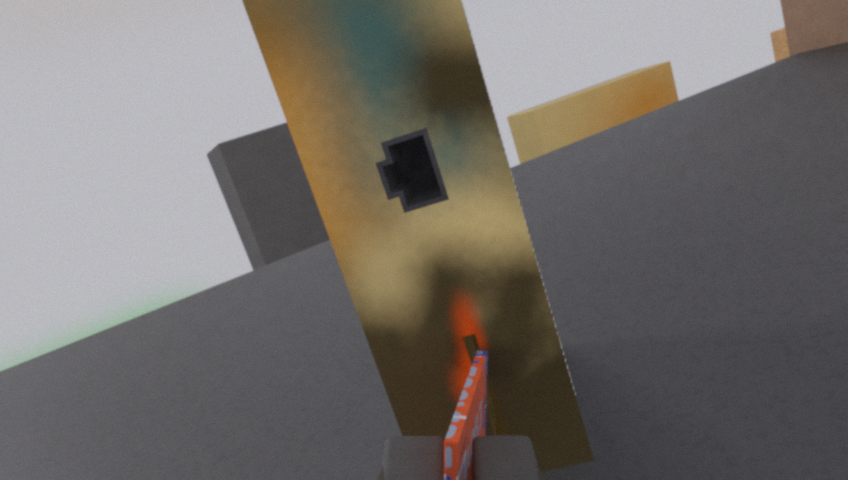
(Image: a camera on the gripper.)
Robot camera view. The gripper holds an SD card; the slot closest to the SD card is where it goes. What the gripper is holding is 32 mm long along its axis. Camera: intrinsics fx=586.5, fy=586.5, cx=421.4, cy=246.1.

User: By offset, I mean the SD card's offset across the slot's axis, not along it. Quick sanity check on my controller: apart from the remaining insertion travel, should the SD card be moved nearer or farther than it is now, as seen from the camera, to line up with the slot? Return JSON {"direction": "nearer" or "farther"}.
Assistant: {"direction": "nearer"}
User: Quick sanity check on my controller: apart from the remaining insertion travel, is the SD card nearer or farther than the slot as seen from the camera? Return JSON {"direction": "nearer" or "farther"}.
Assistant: {"direction": "farther"}
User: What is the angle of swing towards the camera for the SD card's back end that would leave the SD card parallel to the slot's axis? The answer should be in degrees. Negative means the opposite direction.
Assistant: 1
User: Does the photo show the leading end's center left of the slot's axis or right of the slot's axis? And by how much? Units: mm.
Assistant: Left, 0.9 mm
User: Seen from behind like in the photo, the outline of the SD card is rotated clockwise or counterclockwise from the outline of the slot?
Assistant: clockwise
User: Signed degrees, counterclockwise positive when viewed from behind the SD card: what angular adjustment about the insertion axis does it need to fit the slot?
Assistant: +18
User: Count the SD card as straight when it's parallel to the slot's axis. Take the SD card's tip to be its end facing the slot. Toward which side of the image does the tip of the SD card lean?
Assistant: Right
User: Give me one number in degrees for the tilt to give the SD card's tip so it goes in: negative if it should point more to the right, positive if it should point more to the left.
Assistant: +9°
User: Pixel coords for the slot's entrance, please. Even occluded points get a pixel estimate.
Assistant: [485, 388]
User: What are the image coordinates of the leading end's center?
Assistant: [481, 403]
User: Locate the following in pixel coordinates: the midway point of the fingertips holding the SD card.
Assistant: [457, 456]
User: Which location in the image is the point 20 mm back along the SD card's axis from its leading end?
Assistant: [464, 462]
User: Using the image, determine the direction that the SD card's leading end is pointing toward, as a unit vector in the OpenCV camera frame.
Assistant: [0.24, -0.27, 0.93]
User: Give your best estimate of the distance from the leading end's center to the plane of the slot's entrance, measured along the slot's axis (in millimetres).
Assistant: 0.5 mm
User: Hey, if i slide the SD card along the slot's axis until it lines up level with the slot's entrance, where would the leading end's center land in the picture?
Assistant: [481, 402]
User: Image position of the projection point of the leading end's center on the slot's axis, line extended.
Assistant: [486, 389]
